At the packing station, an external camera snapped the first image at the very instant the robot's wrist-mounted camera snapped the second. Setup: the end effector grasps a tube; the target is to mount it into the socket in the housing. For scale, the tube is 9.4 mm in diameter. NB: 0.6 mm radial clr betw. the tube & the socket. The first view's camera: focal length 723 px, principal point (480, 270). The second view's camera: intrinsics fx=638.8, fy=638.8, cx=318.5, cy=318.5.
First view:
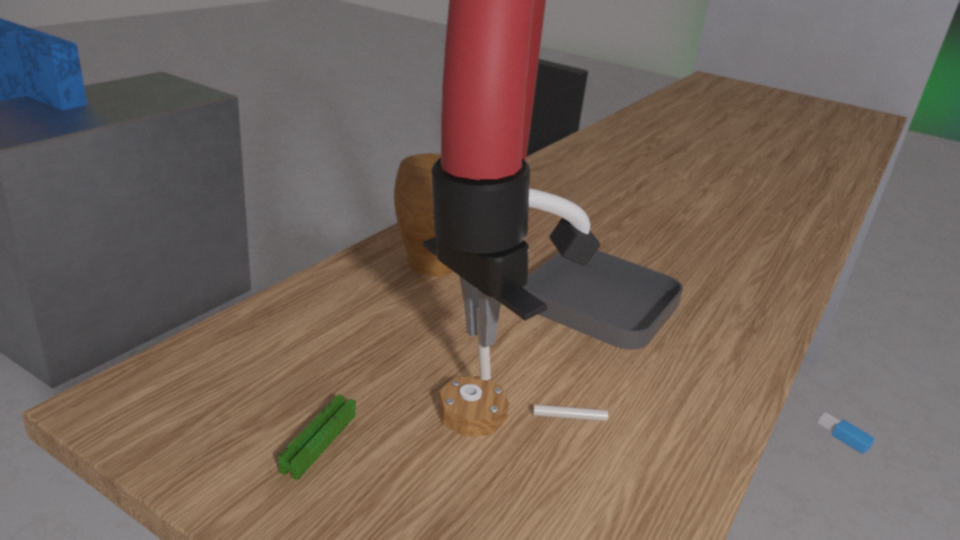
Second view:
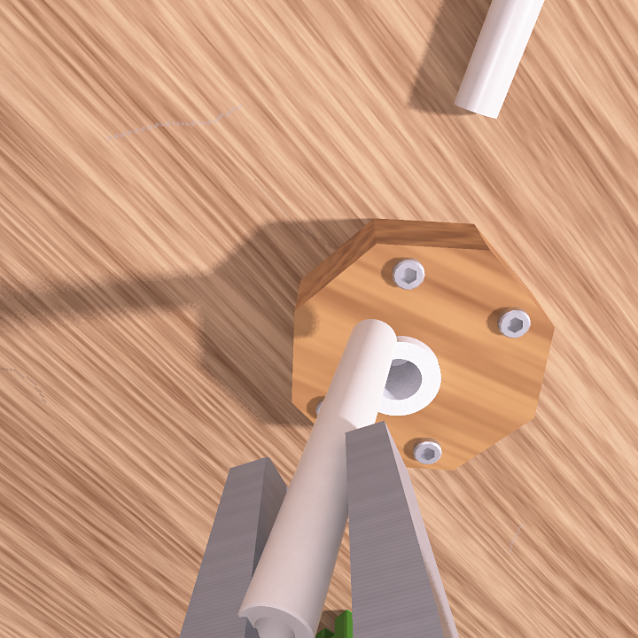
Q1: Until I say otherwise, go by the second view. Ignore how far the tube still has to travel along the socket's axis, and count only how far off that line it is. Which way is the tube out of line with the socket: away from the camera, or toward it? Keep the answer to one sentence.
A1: It is out of line toward the camera.

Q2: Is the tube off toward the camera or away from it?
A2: toward

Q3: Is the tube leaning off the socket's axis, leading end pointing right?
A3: Yes

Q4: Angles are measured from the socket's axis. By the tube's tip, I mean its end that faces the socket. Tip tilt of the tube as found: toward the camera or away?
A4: As found, the tip is tilted 3.9° toward the camera.
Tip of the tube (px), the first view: (485, 377)
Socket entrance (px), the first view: (470, 391)
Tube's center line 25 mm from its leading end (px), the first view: (483, 351)
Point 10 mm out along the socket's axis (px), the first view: (471, 382)
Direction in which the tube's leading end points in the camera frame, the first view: [0.05, 0.94, 0.34]
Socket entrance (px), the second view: (398, 379)
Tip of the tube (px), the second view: (373, 339)
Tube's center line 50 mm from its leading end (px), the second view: (308, 531)
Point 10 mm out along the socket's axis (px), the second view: (401, 404)
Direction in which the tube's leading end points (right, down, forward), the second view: [0.25, -0.49, 0.83]
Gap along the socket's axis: 8.2 mm
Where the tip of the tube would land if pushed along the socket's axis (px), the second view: (372, 321)
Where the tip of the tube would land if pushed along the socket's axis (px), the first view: (484, 385)

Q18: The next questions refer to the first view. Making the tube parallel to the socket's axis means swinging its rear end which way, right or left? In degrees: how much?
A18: Right, 9.1 degrees
